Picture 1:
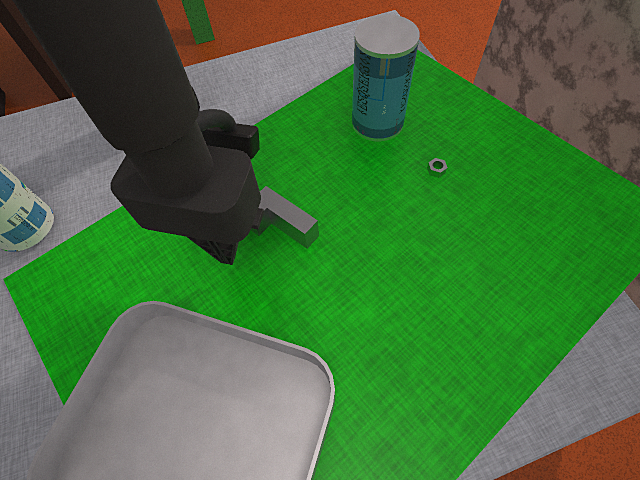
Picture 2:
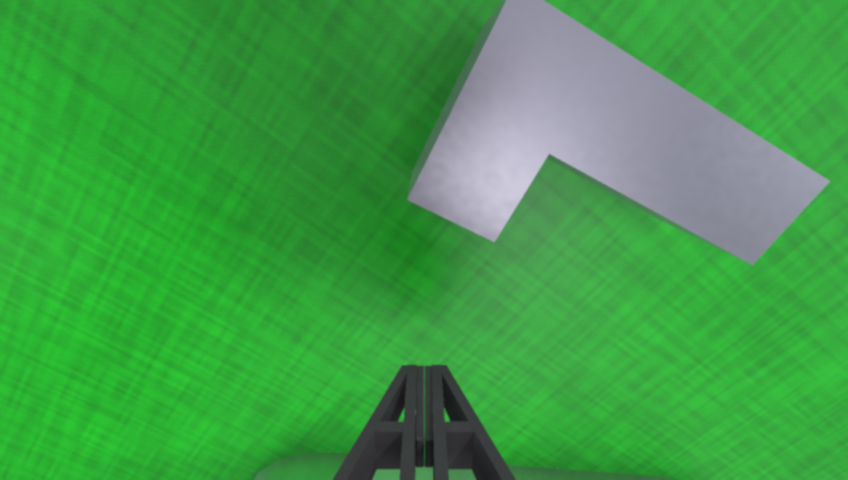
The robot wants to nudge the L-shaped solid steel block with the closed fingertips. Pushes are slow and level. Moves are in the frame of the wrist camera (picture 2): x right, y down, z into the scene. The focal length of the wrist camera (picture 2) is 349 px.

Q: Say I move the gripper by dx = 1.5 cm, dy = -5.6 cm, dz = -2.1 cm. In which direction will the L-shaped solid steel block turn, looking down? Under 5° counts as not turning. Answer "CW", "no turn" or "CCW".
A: CW
